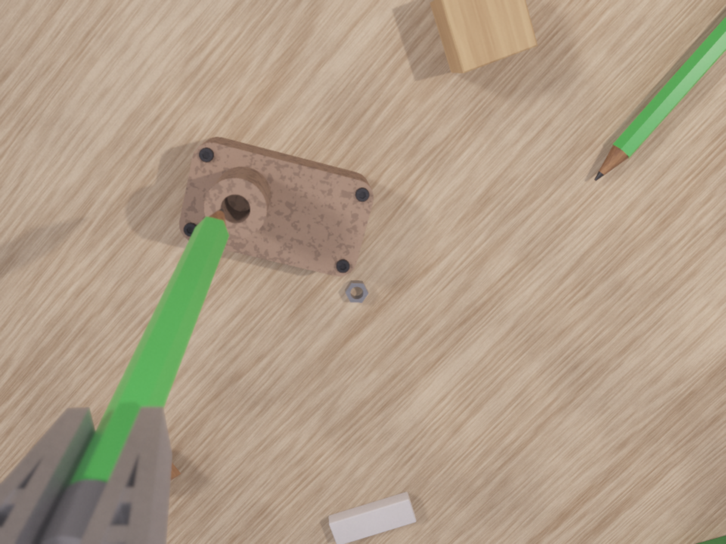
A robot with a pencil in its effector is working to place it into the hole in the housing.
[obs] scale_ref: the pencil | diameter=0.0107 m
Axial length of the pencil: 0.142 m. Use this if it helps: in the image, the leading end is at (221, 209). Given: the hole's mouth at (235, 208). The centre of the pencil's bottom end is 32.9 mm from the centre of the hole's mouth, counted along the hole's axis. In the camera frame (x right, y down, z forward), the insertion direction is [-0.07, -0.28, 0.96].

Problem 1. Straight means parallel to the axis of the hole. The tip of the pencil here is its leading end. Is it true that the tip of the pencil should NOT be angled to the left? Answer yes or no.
no
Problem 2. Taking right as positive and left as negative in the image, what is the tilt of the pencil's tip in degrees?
4°
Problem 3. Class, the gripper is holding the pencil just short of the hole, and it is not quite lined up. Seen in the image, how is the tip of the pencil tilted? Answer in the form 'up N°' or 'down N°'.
up 12°
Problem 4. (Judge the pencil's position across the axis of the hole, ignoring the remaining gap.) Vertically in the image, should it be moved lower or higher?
Lower
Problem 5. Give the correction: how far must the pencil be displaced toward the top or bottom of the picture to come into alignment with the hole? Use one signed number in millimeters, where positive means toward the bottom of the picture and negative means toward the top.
+6 mm
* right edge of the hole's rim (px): (250, 208)
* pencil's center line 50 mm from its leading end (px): (190, 282)
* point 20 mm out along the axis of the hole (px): (229, 220)
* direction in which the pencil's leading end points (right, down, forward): [0.00, -0.47, 0.88]
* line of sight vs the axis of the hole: 13°
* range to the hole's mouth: 27.5 cm
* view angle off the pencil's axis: 25°
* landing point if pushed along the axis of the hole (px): (232, 192)
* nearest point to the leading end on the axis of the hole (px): (225, 228)
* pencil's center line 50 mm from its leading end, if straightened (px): (199, 246)
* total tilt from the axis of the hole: 12°
